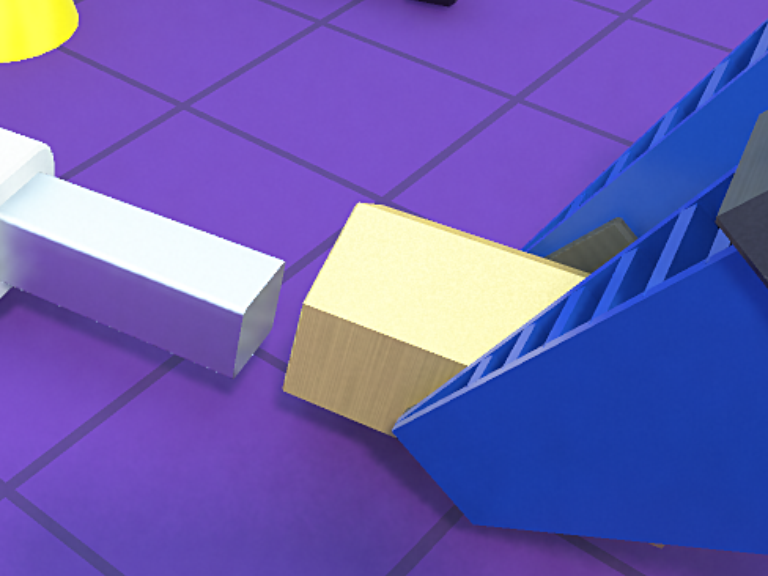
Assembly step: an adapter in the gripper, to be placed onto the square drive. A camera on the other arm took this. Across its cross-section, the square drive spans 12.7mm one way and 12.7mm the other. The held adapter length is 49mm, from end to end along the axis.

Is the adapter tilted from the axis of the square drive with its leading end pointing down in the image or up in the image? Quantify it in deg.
0.0°
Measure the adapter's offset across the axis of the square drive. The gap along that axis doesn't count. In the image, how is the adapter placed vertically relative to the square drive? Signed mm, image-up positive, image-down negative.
+6.5 mm
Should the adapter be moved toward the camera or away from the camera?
toward the camera
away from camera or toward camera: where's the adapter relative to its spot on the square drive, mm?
away from camera, 5.5 mm
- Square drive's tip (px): [258, 320]
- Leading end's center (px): [331, 296]
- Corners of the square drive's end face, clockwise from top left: [286, 258], [272, 329], [231, 381], [244, 311]
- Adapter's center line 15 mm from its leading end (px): [437, 335]
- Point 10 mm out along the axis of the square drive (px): [326, 347]
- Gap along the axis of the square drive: 6.7 mm
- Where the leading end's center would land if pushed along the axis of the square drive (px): [286, 279]
